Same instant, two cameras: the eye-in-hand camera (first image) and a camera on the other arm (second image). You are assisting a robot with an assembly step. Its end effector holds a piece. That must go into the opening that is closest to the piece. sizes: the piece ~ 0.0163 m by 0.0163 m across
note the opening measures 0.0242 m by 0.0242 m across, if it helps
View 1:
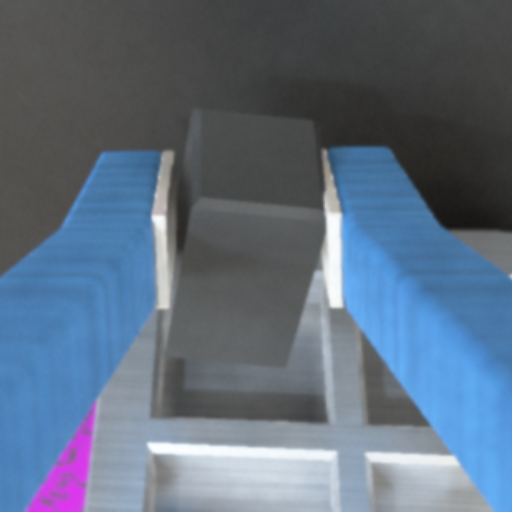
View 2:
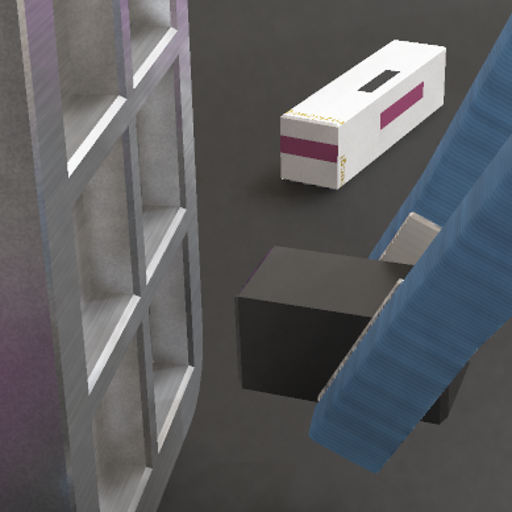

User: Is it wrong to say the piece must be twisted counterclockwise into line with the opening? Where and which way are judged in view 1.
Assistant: Yes
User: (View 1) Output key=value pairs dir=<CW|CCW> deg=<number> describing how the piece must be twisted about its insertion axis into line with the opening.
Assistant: dir=CW deg=2.0
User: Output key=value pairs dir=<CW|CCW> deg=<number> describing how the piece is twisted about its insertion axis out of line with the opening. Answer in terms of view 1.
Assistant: dir=CCW deg=2.0
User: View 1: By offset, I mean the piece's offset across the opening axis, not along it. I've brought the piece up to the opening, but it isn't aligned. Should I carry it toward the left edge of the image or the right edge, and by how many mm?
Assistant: The right edge, 2.5 mm
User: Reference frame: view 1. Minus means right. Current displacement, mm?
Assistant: 2.5 mm
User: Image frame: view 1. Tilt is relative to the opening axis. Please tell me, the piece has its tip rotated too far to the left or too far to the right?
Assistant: Too far to the left.
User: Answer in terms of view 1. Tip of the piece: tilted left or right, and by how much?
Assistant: Left by 9.9°
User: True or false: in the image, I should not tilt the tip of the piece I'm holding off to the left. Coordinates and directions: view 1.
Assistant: True
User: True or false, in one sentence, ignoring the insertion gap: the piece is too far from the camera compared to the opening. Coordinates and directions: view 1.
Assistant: False, it is not too far from the camera.
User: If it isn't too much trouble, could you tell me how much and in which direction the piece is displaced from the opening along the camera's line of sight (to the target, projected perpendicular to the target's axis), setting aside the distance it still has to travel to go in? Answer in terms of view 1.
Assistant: 4.0 mm toward the camera
